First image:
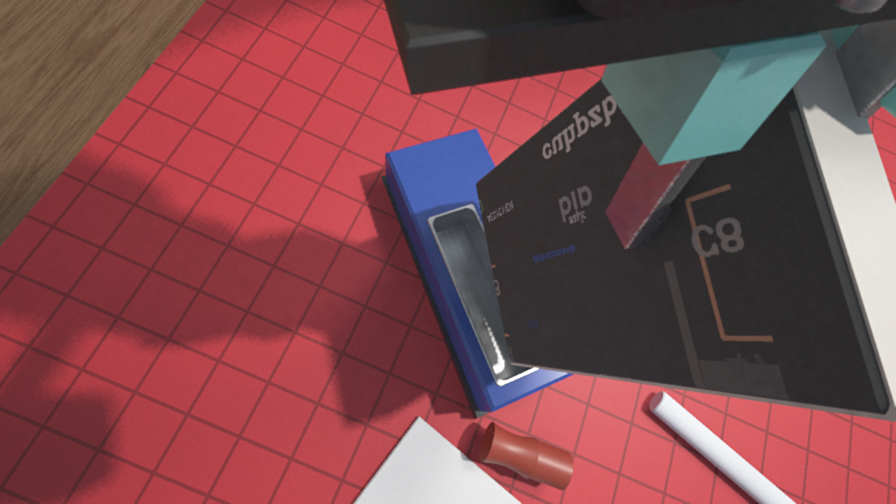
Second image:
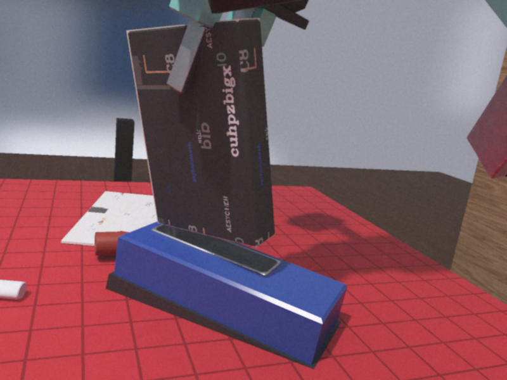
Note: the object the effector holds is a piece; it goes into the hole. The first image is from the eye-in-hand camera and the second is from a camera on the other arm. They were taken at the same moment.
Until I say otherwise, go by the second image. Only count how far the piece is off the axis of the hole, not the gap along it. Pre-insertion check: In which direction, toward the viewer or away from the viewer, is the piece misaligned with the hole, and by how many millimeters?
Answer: Toward the viewer, 9.7 mm
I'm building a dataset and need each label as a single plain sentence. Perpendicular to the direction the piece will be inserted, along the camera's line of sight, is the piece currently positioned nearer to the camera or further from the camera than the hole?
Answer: It is positioned nearer to the camera.
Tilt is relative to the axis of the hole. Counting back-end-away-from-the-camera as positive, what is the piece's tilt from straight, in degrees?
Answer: -2 degrees
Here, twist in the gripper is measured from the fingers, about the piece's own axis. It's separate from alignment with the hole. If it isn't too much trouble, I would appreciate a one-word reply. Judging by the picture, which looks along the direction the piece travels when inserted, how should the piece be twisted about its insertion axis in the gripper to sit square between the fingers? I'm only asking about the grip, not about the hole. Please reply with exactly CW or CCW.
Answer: CCW
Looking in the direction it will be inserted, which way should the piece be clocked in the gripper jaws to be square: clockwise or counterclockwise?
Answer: Counterclockwise
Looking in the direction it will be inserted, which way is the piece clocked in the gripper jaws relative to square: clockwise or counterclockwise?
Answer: Clockwise
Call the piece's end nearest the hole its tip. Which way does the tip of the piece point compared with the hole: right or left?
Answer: Right
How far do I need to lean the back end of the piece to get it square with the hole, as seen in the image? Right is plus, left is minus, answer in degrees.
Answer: 16°
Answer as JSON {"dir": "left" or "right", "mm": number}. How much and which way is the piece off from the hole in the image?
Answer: {"dir": "left", "mm": 2.9}
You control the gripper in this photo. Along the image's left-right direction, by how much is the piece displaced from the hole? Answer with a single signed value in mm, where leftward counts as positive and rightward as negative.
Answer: +2.9 mm
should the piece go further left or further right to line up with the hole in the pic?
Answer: further right
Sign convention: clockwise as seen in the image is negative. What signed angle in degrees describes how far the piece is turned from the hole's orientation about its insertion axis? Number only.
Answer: -9
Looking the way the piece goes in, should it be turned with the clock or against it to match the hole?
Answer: Against it
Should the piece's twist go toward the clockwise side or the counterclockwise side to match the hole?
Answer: counterclockwise
